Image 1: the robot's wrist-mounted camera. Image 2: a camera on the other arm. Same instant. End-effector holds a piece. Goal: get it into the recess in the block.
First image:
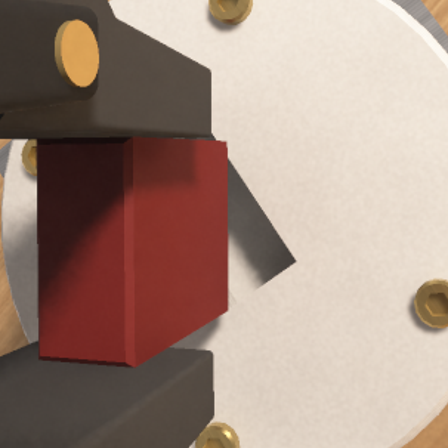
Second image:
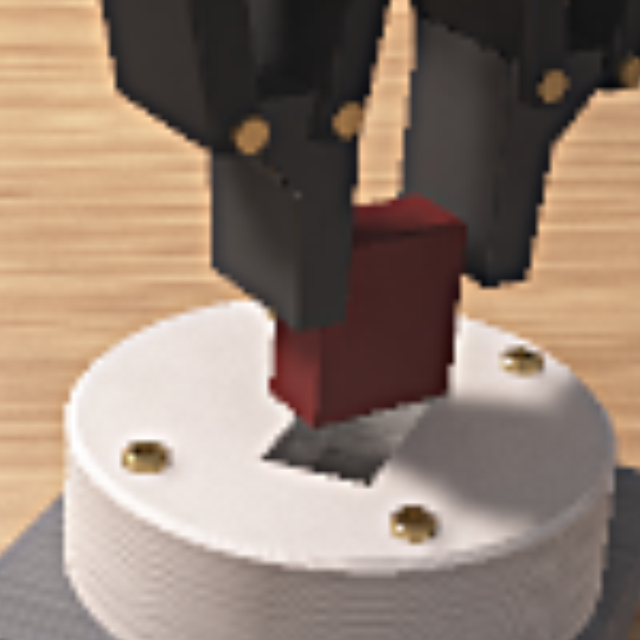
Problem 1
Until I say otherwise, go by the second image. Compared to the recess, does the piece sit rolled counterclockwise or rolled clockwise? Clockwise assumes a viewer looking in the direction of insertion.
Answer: Clockwise
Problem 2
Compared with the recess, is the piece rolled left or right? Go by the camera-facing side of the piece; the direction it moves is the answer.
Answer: Left
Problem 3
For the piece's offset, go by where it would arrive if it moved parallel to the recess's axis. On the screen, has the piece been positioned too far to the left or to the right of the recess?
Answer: It has been positioned too far to the right.
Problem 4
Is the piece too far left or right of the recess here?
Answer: right
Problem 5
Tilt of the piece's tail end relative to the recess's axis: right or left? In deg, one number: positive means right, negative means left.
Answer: 1
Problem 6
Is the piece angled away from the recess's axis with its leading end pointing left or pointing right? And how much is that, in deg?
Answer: Left, 1°
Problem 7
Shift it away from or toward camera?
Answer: Toward
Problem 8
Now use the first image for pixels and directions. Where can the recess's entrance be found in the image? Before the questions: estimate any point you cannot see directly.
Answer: (200, 211)
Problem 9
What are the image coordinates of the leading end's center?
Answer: (192, 224)
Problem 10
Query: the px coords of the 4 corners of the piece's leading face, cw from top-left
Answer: (159, 146), (224, 146), (225, 304), (160, 301)
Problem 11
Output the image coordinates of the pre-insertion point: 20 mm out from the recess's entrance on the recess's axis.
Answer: (135, 220)
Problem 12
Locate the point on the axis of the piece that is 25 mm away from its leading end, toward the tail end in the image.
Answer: (98, 247)
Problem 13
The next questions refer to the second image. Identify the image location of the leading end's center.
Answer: (359, 397)
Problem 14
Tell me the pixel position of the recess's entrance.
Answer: (350, 426)
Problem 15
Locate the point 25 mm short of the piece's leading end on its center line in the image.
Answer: (374, 241)
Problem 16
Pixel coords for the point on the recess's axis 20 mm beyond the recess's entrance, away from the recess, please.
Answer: (359, 304)
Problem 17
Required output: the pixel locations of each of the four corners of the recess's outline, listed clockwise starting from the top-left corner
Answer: (332, 373), (434, 396), (369, 486), (259, 459)
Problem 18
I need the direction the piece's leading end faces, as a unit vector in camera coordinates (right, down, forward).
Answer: [-0.09, 0.93, 0.35]
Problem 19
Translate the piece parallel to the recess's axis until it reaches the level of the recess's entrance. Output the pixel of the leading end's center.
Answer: (357, 422)
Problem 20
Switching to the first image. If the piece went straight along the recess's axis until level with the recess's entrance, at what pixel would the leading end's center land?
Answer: (203, 222)
